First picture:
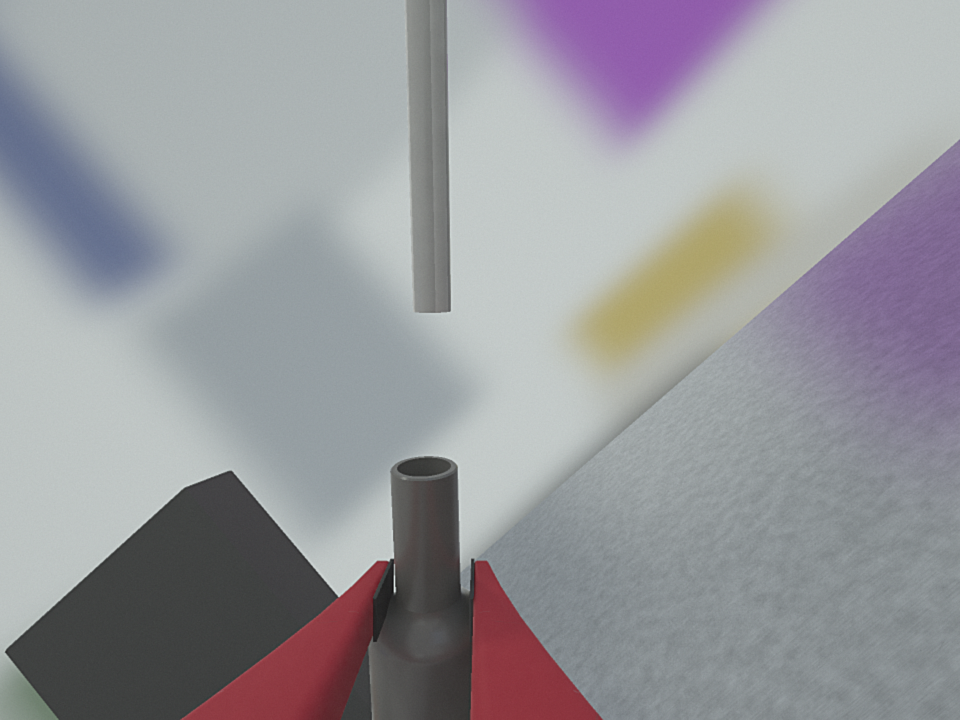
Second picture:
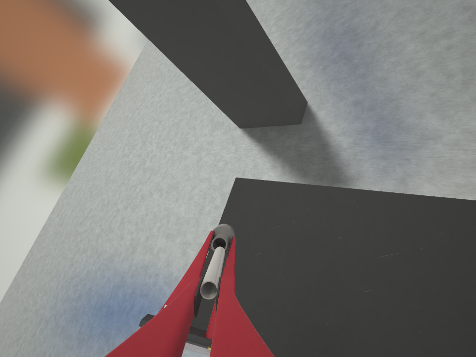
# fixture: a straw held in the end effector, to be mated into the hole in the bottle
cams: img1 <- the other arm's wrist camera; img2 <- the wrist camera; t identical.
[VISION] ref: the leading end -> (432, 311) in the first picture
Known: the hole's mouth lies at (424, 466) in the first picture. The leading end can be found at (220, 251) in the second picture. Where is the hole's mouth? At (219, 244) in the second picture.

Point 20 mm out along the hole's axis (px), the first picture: (421, 380)
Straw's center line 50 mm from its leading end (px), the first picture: (426, 58)
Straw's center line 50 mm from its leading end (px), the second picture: (215, 269)
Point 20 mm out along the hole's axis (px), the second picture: (217, 247)
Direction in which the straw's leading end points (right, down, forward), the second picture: [-0.01, 0.08, 1.00]
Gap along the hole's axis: 35.2 mm
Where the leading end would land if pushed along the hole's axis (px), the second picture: (222, 245)
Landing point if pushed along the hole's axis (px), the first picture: (436, 466)

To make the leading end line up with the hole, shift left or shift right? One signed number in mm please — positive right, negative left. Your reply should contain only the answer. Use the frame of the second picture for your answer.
-2.7

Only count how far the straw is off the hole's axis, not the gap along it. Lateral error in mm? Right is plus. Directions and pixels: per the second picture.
2.7 mm

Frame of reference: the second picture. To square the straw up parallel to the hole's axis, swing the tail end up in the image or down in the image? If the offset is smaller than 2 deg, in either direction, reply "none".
Up

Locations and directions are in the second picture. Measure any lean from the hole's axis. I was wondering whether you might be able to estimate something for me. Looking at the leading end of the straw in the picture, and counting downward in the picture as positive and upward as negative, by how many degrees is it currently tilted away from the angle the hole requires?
-3°

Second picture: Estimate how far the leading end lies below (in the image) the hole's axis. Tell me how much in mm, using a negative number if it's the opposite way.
1.1

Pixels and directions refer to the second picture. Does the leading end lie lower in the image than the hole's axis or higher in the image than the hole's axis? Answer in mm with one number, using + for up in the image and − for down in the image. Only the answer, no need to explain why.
-1.1

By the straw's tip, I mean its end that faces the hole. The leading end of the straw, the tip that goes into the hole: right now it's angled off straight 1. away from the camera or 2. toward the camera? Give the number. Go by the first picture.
1

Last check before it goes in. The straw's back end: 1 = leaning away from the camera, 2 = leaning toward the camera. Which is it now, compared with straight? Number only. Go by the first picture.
2
